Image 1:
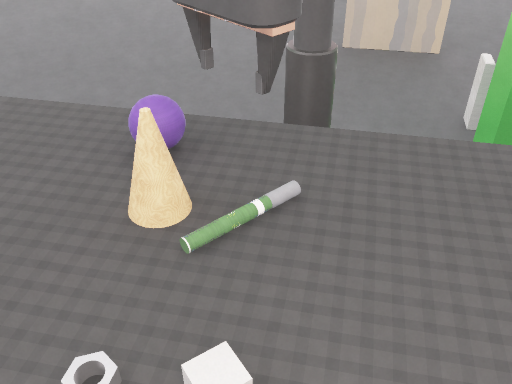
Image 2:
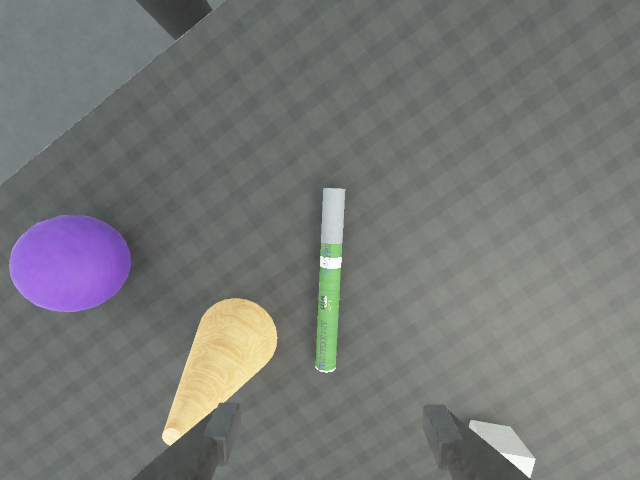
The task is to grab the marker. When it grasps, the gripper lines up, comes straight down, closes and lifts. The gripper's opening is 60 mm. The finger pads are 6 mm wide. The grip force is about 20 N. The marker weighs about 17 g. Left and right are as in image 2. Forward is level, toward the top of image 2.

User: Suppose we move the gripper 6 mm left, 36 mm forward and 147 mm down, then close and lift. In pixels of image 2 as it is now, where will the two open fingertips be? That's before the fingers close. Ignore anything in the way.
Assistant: (283, 244) and (362, 244)

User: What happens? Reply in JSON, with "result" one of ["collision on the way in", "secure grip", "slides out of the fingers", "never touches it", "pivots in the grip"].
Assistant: {"result": "secure grip"}

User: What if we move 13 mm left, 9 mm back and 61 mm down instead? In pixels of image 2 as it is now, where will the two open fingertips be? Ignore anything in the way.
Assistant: (248, 352) and (362, 353)

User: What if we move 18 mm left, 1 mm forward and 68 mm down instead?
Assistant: (242, 328) and (353, 329)
